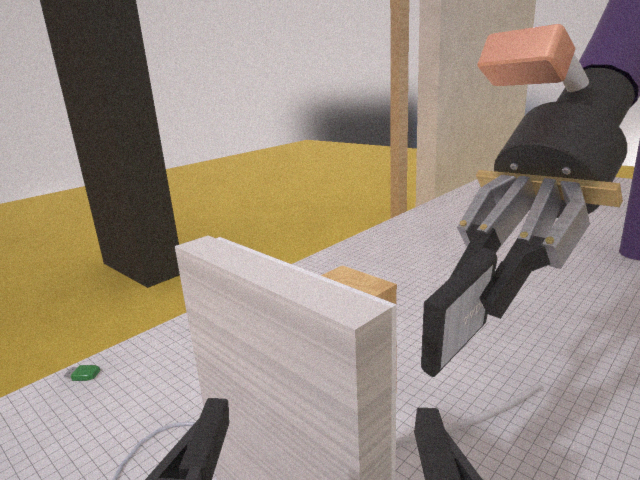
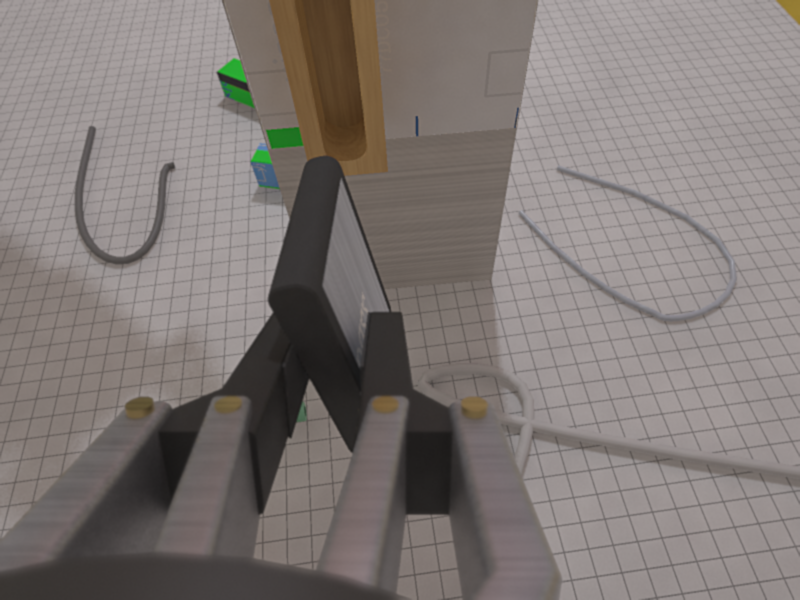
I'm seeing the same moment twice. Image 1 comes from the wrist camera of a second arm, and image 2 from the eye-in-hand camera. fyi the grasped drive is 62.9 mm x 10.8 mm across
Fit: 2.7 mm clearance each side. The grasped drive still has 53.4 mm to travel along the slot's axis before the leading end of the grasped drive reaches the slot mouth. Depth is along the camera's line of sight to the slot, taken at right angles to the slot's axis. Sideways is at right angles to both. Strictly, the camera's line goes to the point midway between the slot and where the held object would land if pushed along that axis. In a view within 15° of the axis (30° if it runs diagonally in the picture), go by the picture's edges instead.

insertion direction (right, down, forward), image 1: [-0.71, 0.28, -0.64]
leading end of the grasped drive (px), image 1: (429, 341)
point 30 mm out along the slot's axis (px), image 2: (336, 144)
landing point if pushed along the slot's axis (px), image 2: (347, 132)
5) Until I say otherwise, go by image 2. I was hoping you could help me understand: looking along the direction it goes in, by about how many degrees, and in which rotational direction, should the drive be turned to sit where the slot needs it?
11° clockwise
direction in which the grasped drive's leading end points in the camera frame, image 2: [0.01, -0.67, 0.74]
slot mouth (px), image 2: (335, 83)
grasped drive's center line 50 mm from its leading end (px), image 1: (479, 292)
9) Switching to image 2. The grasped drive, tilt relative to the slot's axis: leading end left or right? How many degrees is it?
right, 6°
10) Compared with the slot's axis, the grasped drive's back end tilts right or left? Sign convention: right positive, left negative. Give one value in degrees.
-6
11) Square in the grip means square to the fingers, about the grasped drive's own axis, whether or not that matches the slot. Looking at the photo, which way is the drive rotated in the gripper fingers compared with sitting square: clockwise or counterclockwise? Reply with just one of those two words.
counterclockwise
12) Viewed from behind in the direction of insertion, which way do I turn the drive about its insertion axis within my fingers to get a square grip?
Clockwise
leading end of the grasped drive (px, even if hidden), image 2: (352, 246)
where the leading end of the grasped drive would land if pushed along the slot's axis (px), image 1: (367, 389)
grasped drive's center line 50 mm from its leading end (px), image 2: (337, 368)
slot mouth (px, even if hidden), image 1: (369, 354)
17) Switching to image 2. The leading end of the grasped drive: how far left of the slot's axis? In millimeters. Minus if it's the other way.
-4
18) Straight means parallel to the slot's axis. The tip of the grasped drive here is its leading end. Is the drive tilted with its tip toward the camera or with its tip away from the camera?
It's tilted 14° with its tip away from the camera.
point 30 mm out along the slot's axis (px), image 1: (407, 328)
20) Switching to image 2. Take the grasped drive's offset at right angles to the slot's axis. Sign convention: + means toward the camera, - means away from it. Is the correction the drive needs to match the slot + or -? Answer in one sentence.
The correction is +.
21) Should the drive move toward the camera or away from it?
toward
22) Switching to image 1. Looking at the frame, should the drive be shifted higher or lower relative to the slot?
Higher
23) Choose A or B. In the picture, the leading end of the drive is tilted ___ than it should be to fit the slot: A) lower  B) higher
A
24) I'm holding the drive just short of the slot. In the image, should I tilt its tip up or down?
Up
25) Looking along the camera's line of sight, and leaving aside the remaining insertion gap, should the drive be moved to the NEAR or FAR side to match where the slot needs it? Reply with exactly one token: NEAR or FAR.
NEAR
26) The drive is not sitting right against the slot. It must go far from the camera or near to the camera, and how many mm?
Near to the camera, by 16 mm.
